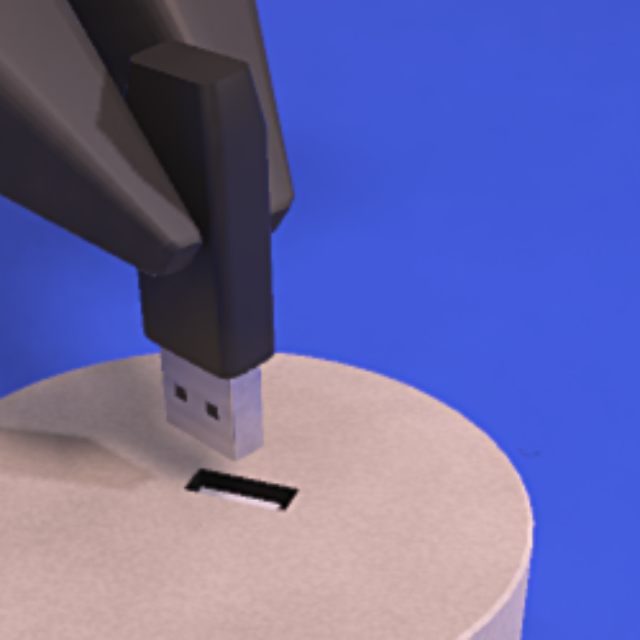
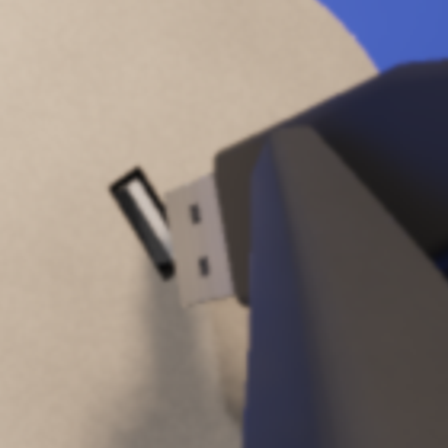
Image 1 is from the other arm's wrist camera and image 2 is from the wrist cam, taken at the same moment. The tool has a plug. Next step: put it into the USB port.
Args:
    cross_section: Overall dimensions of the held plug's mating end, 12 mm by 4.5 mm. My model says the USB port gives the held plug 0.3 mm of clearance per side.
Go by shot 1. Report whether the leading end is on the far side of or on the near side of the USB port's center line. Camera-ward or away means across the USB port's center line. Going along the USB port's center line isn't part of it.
Far side
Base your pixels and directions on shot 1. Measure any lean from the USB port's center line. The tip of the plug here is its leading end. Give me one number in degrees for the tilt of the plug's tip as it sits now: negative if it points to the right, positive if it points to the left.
-2°
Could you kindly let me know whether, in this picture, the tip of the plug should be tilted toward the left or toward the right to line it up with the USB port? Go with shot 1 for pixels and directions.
The tip should be tilted toward the left.
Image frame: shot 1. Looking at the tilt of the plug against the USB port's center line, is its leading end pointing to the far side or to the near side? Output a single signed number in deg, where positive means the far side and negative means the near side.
4
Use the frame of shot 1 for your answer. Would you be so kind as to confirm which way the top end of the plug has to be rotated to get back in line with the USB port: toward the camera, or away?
Away
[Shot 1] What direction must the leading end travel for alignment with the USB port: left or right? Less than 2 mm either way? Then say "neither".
Right
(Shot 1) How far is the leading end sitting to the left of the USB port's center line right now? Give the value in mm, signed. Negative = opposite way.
3.0
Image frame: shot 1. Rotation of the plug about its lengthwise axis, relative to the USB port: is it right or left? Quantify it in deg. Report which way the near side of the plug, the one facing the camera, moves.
Left, 25°
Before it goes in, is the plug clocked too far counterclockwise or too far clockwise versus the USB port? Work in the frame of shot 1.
clockwise
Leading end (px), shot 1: (214, 434)
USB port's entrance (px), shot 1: (241, 489)
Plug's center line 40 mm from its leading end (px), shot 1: (191, 106)
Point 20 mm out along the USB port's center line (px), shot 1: (239, 336)
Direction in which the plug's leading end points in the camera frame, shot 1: [0.15, 0.79, 0.59]
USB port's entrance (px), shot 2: (152, 223)
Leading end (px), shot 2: (189, 246)
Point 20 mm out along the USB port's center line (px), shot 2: (241, 191)
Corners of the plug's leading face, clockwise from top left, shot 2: (161, 192), (197, 188), (216, 300), (180, 307)
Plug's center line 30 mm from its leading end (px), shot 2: (373, 185)
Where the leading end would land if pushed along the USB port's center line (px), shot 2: (163, 254)
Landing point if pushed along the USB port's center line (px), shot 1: (215, 479)
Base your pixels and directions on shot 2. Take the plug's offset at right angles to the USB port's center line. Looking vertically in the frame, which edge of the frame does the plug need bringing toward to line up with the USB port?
The top edge
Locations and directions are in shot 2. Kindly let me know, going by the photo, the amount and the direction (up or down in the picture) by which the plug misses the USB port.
Down, 3.6 mm
